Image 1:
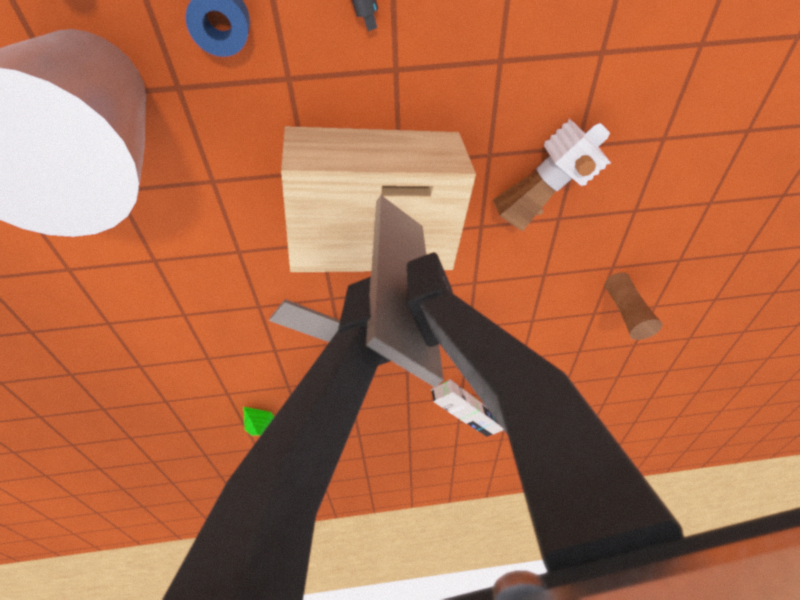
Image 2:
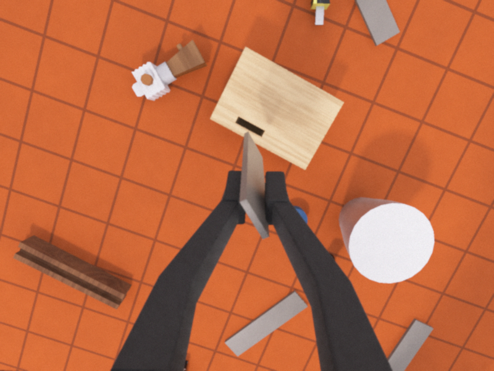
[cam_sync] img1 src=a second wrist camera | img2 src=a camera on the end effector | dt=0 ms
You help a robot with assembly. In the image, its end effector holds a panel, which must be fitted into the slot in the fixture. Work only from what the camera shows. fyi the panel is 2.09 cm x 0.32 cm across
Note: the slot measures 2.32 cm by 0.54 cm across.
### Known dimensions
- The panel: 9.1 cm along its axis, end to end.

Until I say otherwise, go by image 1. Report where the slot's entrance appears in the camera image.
[407, 191]
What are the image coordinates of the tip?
[399, 213]
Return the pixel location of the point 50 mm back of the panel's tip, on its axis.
[402, 276]
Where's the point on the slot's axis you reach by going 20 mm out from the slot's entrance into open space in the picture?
[413, 218]
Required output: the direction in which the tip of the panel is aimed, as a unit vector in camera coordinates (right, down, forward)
[-0.02, -0.54, 0.84]
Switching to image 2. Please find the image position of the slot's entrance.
[250, 126]
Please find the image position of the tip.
[253, 145]
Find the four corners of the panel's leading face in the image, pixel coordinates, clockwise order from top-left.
[244, 133], [248, 131], [262, 157], [258, 159]
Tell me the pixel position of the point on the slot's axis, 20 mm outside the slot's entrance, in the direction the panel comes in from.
[250, 126]
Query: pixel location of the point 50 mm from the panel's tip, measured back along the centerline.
[254, 177]
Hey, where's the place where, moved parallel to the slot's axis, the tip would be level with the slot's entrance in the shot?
[253, 143]
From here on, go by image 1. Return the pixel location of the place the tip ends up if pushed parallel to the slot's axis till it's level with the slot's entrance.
[391, 171]
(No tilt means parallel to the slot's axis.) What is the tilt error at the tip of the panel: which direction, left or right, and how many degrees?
Right, 3°
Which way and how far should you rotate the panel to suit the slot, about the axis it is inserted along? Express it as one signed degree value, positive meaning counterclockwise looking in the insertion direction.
+34°
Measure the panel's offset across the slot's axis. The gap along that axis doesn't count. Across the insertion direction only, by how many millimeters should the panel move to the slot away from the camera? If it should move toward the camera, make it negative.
+11.7 mm
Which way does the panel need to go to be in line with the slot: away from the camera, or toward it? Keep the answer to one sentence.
It needs to go away from the camera.
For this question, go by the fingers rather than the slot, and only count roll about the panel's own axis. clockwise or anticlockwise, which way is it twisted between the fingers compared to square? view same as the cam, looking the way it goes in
anticlockwise
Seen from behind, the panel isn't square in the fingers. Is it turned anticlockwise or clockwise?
anticlockwise
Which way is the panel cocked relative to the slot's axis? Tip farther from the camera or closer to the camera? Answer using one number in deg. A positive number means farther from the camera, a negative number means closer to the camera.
+16
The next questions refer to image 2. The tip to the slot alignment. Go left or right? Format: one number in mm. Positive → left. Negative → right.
+2.4
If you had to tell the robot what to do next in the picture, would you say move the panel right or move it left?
I'd say move it left.
